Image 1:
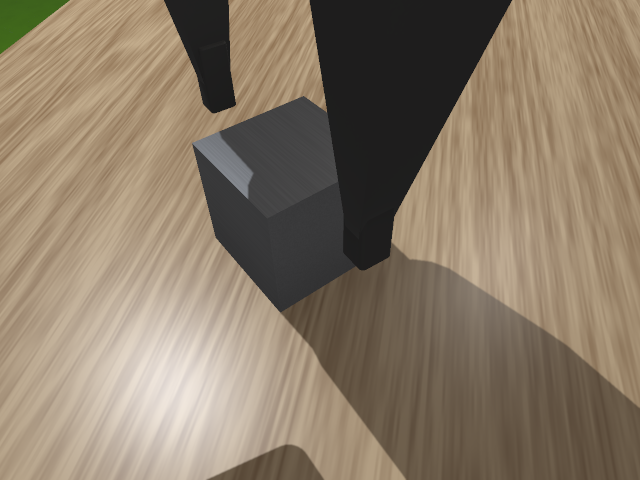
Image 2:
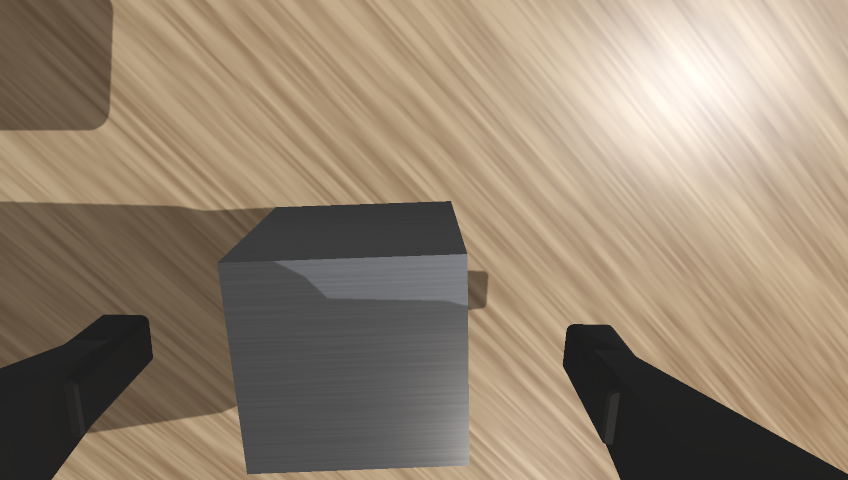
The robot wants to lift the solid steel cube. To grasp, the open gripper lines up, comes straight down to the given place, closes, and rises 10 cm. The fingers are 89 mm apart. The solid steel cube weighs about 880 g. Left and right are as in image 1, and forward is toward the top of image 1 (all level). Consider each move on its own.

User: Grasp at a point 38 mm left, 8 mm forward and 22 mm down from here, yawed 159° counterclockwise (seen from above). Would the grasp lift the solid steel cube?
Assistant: No

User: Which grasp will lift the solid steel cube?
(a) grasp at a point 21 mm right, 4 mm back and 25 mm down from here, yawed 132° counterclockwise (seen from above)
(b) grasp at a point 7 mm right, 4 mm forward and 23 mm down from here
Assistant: (b)

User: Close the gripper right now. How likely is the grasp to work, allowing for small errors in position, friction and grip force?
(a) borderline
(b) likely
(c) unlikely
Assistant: b

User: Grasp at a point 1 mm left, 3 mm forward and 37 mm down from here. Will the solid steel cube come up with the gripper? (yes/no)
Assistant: yes

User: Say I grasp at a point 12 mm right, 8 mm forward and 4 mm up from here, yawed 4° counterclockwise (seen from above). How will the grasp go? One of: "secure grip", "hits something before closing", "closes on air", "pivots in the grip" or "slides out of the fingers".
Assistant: secure grip

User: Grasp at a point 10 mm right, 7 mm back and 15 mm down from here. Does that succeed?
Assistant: Yes.

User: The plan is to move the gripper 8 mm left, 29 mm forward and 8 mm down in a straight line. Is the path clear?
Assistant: No.

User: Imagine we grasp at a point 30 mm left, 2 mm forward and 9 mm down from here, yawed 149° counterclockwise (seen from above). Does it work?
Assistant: No.

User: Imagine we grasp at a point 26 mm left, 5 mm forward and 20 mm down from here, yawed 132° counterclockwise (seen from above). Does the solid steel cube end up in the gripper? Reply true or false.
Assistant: false

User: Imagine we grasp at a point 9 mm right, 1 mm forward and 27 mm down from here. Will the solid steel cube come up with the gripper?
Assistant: Yes

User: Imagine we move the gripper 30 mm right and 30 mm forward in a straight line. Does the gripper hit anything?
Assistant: No.
